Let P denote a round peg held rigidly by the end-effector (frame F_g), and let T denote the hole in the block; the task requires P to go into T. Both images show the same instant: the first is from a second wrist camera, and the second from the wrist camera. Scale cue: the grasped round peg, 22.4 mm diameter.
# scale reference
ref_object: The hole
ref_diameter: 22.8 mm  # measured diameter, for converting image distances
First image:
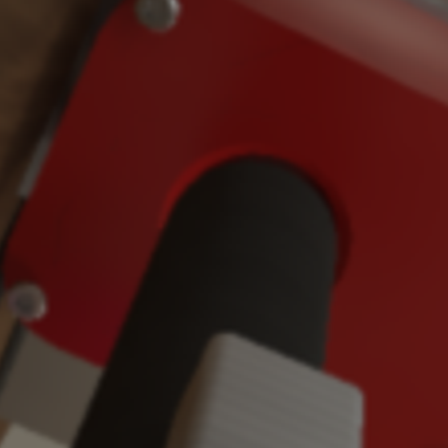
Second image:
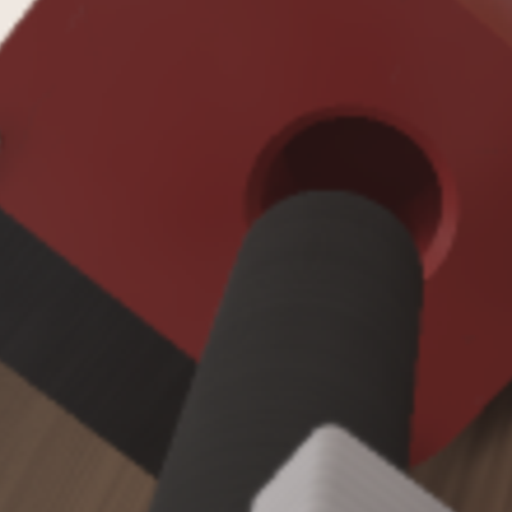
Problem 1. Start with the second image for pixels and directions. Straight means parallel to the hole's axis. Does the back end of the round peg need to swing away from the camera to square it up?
No
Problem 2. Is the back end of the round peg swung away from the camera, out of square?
Yes
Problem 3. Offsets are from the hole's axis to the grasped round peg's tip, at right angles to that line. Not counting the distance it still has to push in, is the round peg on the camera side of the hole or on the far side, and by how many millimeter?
On the far side, 4 mm.
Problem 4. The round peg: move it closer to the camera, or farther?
Closer
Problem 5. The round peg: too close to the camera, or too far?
Too far
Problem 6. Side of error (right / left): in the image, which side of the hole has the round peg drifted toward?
Left
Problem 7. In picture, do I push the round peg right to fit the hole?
Yes
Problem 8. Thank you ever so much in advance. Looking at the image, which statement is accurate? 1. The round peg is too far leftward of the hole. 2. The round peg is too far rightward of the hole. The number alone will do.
1
